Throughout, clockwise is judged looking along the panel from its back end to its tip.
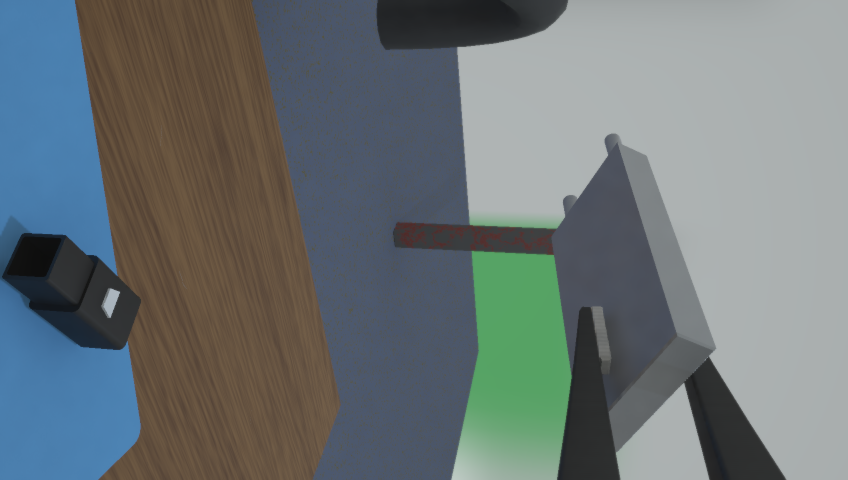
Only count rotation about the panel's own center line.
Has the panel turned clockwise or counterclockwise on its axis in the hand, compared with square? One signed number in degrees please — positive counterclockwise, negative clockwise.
-27
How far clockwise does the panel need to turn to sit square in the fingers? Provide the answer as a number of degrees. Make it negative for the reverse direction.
-27
